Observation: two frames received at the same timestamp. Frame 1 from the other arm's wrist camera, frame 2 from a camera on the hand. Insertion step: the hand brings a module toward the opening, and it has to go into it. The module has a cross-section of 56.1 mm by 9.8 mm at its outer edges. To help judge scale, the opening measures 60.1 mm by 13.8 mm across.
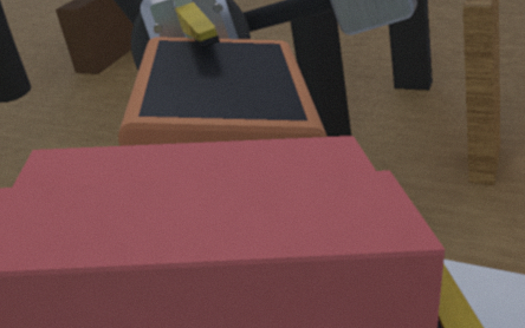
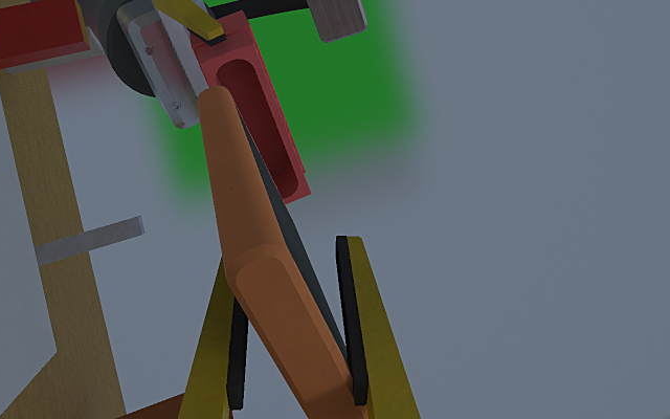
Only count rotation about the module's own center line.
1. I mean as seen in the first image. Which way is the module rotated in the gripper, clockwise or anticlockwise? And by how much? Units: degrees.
clockwise, 21°
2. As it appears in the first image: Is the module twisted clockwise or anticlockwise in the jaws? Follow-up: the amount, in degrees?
clockwise, 21°
